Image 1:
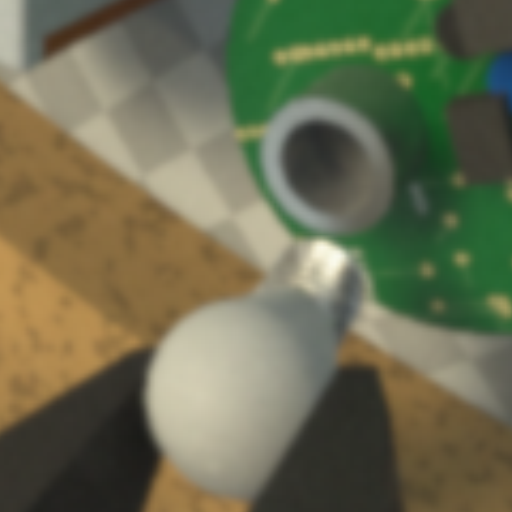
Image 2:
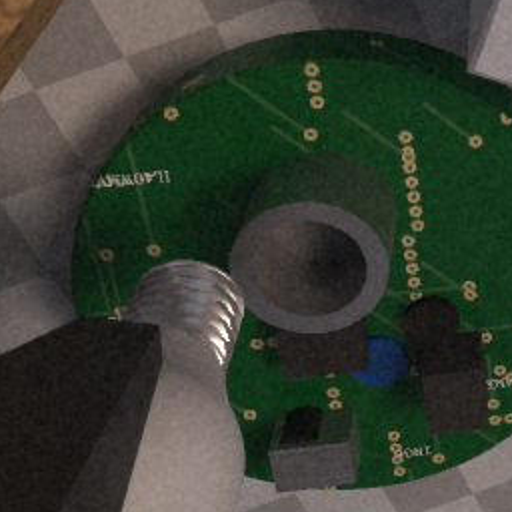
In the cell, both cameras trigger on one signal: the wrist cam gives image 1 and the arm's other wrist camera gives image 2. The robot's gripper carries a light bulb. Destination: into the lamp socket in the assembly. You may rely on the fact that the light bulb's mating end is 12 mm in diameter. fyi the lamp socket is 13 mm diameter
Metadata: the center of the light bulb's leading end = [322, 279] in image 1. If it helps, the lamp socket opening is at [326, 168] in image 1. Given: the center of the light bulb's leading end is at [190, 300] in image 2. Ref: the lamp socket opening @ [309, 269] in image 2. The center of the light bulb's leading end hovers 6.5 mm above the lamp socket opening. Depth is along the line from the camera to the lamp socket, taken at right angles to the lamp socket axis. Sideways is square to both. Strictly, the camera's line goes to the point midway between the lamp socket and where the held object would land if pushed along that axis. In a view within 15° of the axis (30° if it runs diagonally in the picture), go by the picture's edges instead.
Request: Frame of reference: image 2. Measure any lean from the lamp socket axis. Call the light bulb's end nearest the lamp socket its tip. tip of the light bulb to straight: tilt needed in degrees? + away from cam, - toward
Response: +4°
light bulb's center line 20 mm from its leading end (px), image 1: [262, 372]
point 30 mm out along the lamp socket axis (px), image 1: [208, 289]
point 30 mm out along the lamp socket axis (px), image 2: [264, 442]
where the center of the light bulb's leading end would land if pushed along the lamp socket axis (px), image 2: [203, 269]
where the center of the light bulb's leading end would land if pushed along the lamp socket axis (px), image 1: [342, 254]
